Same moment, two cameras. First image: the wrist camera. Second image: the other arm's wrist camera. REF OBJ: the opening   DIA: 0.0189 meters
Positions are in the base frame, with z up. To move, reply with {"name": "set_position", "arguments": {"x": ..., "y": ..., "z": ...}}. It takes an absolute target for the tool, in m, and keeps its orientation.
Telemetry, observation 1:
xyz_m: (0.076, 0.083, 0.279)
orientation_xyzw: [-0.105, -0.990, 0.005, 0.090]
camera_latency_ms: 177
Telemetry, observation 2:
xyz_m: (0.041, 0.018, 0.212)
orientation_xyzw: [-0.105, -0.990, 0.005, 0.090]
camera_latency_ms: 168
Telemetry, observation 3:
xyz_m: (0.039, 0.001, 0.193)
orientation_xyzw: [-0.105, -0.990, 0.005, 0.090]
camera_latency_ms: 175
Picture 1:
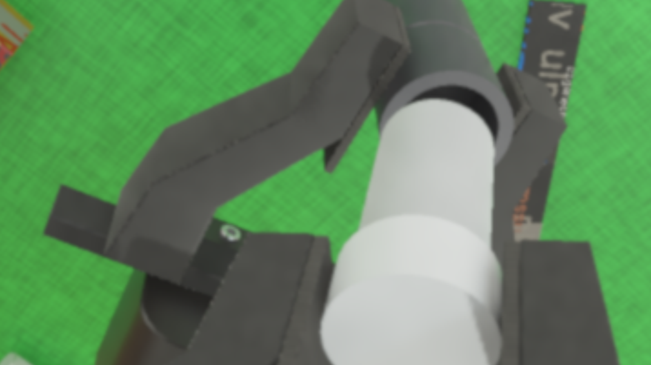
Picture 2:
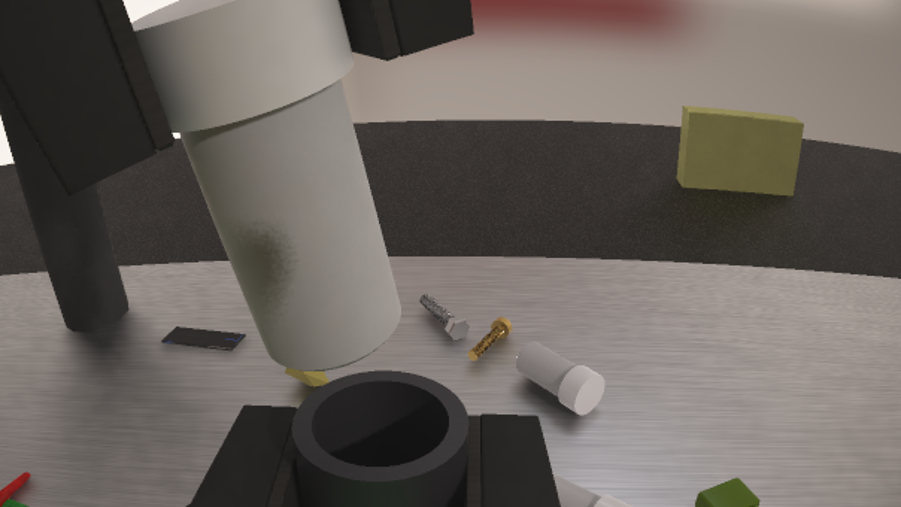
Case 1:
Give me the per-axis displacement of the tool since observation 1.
(-0.037, -0.082, -0.086)
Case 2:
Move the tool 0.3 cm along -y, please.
{"name": "set_position", "arguments": {"x": 0.039, "y": -0.002, "z": 0.193}}
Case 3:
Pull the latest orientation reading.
[-0.105, -0.990, 0.005, 0.090]
